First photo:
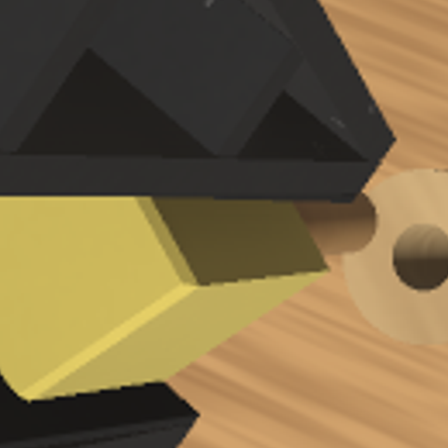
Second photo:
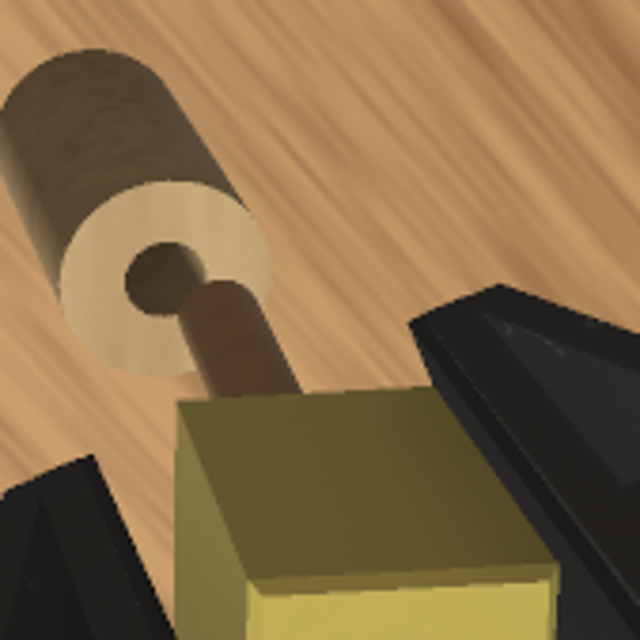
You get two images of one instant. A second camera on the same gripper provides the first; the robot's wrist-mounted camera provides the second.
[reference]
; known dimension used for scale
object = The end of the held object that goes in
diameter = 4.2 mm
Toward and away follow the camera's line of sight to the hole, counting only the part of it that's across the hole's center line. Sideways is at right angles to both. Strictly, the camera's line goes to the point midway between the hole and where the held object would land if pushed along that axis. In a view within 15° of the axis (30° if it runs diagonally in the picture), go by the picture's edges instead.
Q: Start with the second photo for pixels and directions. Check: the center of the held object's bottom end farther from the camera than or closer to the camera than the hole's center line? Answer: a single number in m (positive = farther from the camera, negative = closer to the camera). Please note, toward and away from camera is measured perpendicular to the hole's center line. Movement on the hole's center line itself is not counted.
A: -0.0021

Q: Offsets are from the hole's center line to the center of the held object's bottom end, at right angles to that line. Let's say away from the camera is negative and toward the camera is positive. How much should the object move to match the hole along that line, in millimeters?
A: -2.1 mm

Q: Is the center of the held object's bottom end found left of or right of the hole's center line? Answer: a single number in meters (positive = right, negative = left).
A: +0.0016

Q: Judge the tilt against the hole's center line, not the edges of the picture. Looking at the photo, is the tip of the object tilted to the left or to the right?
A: To the right.

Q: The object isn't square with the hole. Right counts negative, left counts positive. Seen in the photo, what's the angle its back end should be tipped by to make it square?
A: -3°
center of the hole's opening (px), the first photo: (423,257)
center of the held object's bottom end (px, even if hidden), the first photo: (350,220)
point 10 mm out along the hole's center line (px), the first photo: (364,258)
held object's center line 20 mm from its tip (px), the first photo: (200,232)
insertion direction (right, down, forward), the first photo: [0.31, 0.00, 0.95]
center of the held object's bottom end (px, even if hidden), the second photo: (217,311)
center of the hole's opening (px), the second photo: (165,279)
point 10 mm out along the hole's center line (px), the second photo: (208,357)
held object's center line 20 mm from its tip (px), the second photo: (306,505)
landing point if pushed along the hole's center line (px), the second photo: (173,236)
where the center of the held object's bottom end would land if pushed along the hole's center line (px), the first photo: (410,220)

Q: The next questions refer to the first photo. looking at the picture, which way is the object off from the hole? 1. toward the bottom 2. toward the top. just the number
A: 2

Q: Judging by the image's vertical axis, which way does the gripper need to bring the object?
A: Down
